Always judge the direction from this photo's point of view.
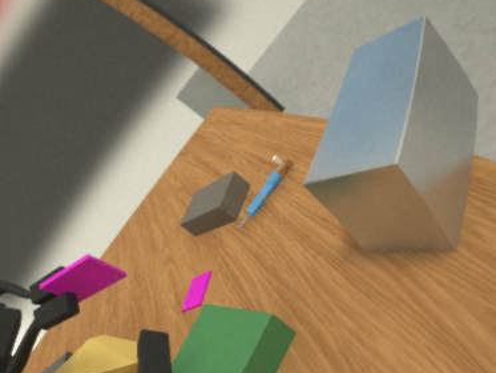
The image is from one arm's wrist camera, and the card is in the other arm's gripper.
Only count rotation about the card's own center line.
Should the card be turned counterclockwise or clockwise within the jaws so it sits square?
Counterclockwise
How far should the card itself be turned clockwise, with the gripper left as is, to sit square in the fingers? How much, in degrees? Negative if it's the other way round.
-10
